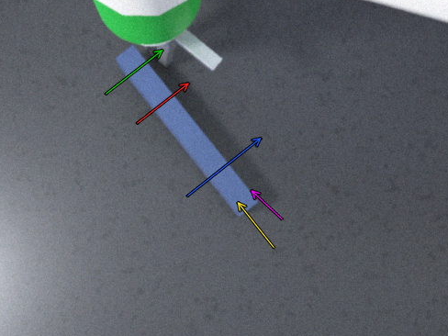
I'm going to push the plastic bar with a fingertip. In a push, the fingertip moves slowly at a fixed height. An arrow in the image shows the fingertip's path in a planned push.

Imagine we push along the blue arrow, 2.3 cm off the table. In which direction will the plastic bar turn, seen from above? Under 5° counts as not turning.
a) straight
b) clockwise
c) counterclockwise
c
